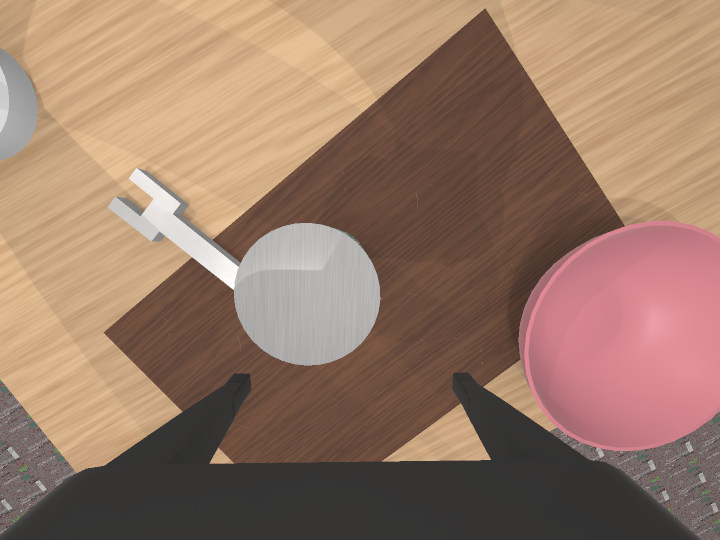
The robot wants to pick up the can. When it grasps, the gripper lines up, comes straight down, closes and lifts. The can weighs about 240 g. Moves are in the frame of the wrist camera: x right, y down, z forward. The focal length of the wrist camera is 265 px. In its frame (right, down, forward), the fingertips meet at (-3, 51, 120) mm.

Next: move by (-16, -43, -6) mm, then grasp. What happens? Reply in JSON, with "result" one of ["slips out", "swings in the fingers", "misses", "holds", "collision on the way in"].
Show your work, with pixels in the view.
Open fingertips: (206, 286) and (419, 287)
Their height above the table: 116 mm
Way in: clear.
The fingers overlap it by 18 mm from their tips.
Width at the pads: 52 mm
Once gripped, the pads press on it head-on.
Weight: about 240 g
Center of mass: (326, 271), 1 mm horizontally from the middle of where it's gripped
The pads can hold that.
Answer: {"result": "holds"}

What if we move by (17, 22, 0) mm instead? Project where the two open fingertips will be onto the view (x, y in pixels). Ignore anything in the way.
(289, 431) and (489, 429)

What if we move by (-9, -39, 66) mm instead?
(277, 286) and (407, 287)
